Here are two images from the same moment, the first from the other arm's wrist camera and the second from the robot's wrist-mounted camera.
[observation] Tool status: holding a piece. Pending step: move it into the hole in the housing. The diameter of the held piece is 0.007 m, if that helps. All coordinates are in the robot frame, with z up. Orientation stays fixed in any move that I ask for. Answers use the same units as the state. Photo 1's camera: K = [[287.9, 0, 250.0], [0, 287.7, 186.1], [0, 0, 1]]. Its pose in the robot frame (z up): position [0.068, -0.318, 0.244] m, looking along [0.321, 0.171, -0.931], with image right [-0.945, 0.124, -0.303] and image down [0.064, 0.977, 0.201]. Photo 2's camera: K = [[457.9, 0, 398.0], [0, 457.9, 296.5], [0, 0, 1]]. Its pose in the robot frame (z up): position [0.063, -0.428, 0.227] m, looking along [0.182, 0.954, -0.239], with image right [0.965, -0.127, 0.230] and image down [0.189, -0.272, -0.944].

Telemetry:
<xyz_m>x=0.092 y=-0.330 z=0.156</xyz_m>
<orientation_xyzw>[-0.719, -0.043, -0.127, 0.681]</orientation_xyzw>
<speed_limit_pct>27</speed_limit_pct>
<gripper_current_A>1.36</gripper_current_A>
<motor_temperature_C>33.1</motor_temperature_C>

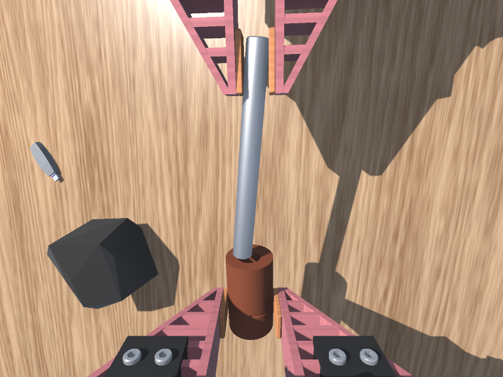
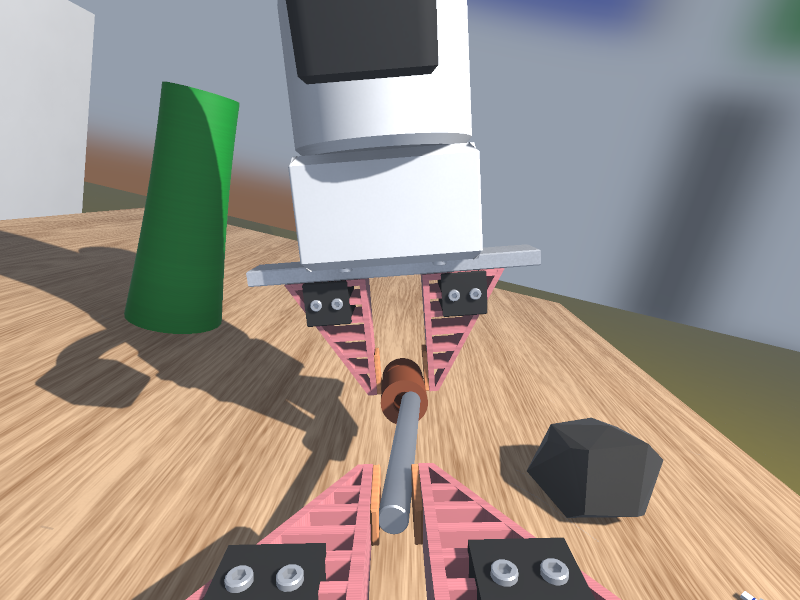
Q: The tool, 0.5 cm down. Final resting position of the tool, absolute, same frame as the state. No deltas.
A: x=0.092 y=-0.330 z=0.151

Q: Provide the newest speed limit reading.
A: 27%

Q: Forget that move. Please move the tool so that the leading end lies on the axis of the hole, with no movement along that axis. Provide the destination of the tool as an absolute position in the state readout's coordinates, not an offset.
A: x=0.090 y=-0.330 z=0.154
